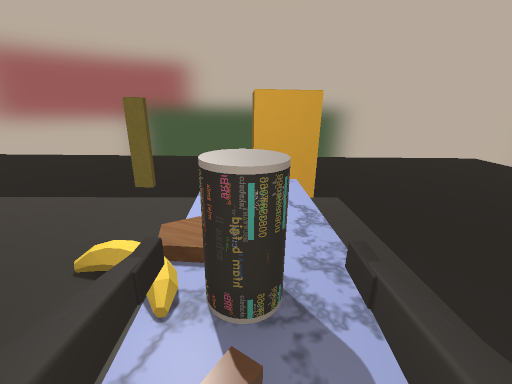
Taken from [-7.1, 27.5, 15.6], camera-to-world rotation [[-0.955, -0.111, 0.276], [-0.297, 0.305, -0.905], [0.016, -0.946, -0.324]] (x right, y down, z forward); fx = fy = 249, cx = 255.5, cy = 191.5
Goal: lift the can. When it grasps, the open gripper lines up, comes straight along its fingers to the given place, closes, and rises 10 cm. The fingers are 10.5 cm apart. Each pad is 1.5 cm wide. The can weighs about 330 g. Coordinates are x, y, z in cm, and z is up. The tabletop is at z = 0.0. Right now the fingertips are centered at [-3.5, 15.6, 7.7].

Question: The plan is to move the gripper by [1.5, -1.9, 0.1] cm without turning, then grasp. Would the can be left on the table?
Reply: Yes
